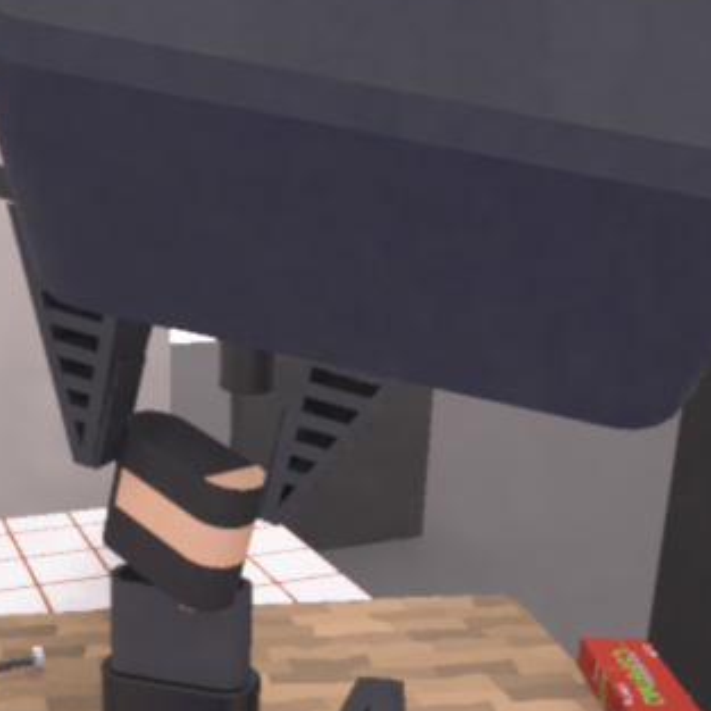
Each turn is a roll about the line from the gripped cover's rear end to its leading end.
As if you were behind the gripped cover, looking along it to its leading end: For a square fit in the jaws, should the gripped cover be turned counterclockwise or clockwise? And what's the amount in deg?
Counterclockwise, 28°
